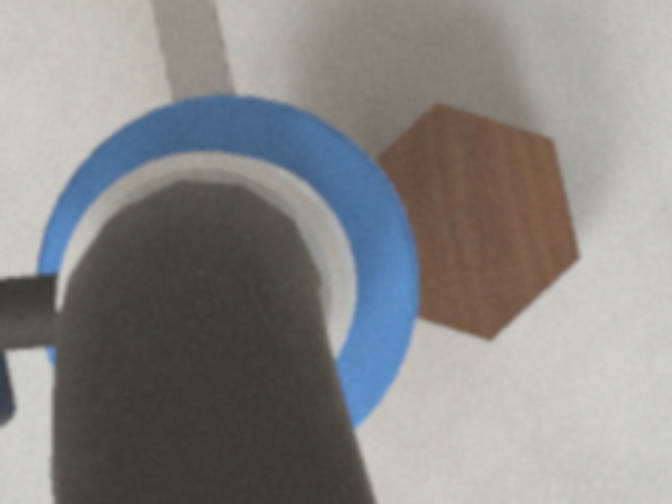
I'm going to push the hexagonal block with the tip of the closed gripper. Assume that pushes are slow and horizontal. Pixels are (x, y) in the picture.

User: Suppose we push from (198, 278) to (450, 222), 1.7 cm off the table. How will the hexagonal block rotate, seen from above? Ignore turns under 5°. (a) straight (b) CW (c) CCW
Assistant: a
